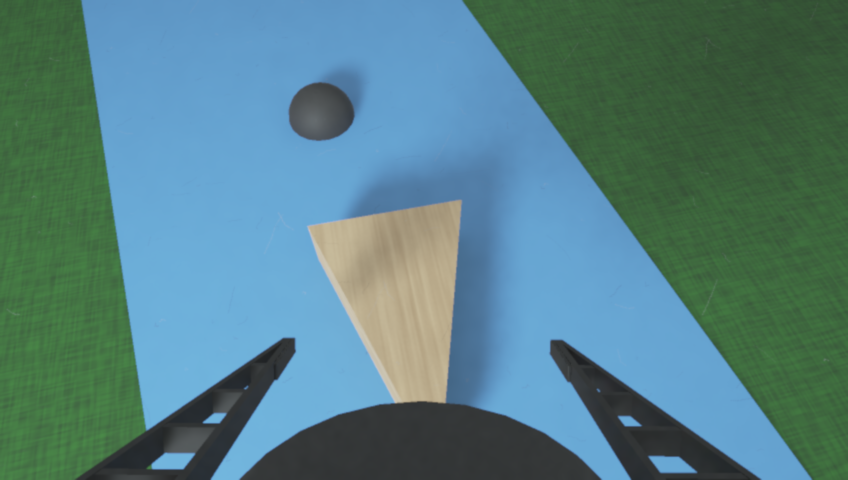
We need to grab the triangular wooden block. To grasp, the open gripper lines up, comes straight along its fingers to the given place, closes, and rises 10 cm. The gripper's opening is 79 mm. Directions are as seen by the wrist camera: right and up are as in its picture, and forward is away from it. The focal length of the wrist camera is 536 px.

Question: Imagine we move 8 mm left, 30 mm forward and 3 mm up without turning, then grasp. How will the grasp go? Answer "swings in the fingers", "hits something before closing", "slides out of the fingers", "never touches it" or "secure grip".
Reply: secure grip

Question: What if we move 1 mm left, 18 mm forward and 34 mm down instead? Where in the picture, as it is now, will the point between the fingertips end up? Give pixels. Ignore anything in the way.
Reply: (419, 433)
